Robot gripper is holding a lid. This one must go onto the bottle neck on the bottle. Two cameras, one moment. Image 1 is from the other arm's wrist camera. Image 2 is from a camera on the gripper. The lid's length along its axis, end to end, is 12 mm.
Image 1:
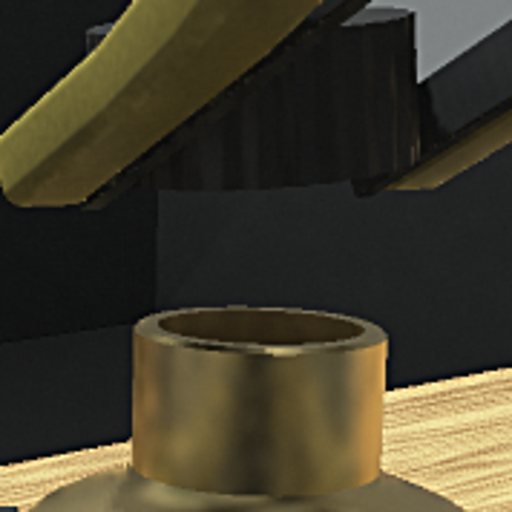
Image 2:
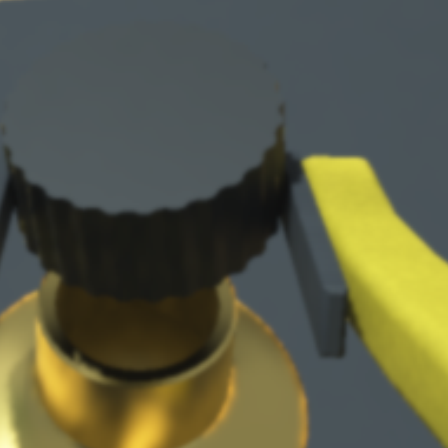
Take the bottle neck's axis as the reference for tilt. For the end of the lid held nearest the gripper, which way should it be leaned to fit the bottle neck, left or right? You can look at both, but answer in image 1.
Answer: right

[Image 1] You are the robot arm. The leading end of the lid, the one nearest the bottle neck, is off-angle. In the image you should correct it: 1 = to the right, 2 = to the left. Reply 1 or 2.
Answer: 2

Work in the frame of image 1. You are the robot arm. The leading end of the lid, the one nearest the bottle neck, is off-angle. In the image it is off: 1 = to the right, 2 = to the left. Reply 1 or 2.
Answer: 1

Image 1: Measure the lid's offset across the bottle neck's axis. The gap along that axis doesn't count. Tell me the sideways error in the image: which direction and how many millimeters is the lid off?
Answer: Left, 0.7 mm

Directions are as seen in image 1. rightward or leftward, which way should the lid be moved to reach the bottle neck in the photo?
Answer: rightward

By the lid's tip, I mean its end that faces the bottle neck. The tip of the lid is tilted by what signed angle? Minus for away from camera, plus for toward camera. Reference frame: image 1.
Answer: -4°

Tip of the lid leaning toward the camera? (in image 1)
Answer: No

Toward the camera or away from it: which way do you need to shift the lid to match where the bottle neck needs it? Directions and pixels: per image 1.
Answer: Toward

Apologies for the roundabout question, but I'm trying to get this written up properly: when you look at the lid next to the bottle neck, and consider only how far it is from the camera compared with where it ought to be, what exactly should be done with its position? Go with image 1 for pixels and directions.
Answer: Move it closer to the camera

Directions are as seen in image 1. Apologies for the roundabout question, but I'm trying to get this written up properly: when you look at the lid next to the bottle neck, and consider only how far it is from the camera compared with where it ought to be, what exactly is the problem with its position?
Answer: It's too far from the camera
